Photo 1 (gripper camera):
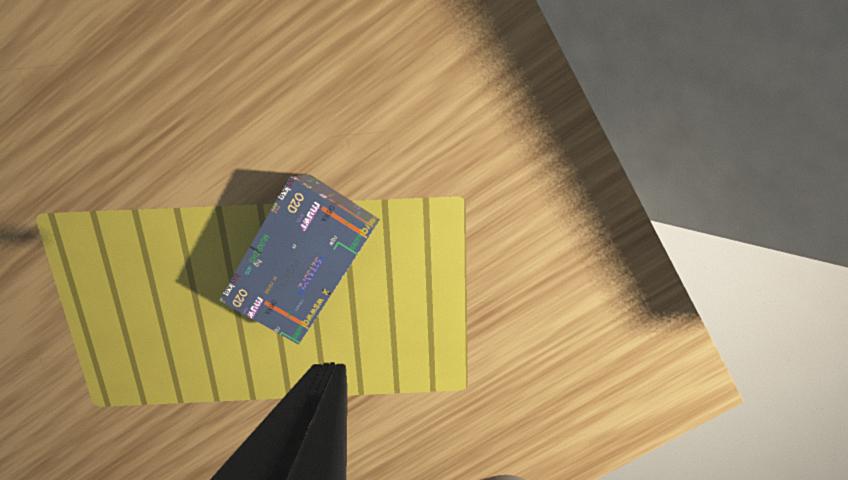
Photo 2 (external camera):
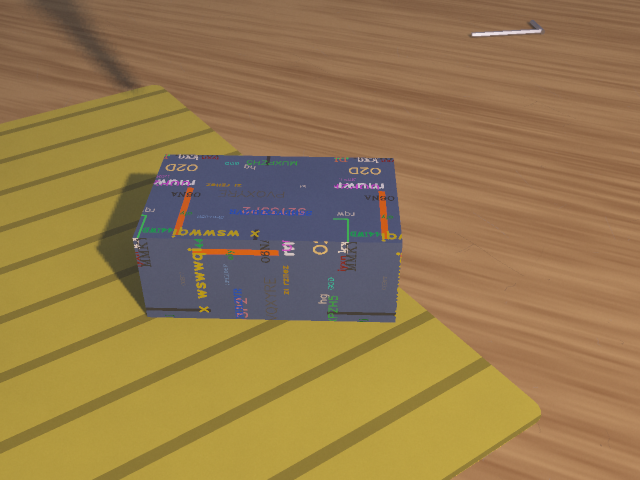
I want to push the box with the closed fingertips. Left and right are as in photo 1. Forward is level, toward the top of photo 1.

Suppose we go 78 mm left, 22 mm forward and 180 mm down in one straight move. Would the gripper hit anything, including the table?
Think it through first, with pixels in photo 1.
Path of the gripper's tip: [330, 374] to [293, 222]
Height above the table: 198 mm to 17 mm
After 165 mm, a finger hits the box at [296, 227].
Answer: Yes
